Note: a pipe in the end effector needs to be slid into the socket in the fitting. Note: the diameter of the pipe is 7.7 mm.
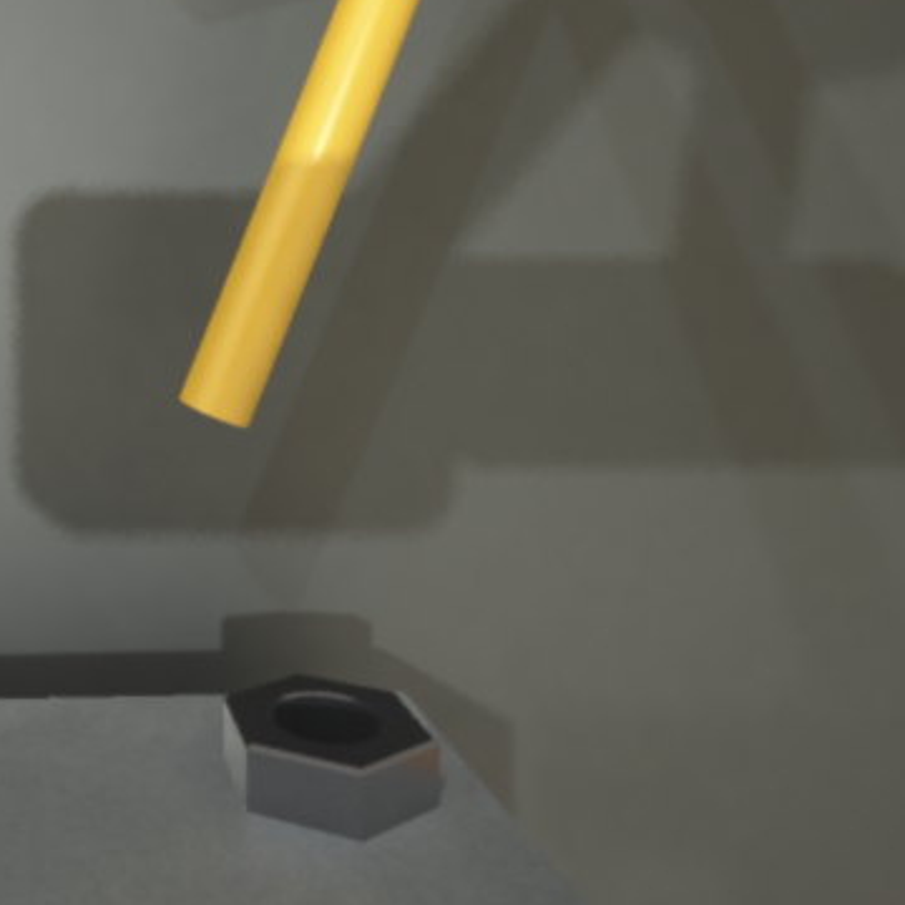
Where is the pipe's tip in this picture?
[213, 412]
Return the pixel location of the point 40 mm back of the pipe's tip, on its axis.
[354, 60]
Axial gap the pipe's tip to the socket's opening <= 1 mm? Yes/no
No
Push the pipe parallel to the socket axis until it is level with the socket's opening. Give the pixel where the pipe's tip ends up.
[213, 650]
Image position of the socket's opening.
[326, 716]
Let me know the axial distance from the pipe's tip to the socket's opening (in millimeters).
25.2 mm
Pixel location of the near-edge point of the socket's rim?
[329, 742]
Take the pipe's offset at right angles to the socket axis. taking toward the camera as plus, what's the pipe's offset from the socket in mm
-13.1 mm
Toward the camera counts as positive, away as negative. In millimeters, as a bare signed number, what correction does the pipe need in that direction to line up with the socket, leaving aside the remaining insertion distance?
13.1
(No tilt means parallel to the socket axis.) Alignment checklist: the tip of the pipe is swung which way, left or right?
left
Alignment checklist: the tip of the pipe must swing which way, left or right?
right
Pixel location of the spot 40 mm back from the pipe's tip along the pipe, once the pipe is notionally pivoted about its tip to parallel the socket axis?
[213, 34]
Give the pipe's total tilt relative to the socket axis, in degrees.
22°
